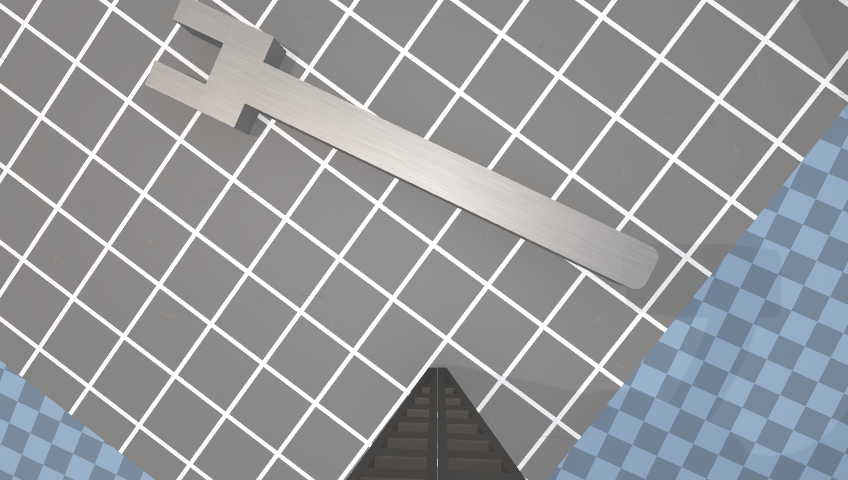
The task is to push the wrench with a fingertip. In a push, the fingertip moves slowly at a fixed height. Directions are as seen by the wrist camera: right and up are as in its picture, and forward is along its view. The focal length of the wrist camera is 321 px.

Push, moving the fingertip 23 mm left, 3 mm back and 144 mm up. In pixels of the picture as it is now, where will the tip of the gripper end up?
(386, 59)

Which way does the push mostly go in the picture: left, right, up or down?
up

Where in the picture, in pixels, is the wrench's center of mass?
(381, 146)

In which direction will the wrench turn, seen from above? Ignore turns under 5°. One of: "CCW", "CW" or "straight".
CCW

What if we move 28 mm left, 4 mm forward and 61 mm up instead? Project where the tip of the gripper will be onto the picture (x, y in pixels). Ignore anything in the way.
(377, 248)
